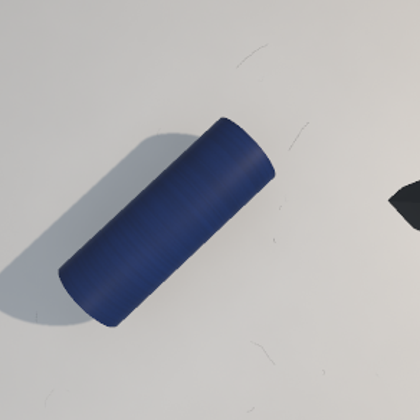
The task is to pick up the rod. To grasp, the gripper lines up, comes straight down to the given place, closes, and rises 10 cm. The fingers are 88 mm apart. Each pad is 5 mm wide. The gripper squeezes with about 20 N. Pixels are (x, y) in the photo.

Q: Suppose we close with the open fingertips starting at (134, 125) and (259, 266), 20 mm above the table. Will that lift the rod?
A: Yes.
